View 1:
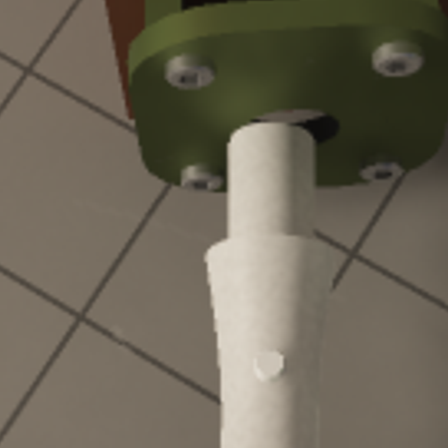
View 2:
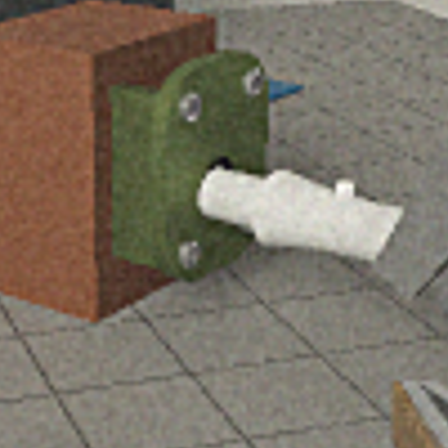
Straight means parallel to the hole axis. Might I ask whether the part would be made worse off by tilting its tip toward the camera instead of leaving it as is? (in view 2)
No

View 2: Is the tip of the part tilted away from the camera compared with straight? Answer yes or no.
yes

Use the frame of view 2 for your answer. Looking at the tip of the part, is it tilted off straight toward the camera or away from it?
Away

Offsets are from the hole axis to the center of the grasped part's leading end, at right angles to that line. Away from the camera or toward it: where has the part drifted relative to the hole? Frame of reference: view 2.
Toward it

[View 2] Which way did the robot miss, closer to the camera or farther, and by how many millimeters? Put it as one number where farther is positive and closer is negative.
-1.4 mm

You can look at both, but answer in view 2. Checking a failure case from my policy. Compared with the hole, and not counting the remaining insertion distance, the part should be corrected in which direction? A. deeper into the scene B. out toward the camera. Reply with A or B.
A

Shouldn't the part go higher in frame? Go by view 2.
Yes

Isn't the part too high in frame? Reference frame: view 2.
No

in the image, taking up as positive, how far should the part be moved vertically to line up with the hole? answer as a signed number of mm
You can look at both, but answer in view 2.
+1.5 mm
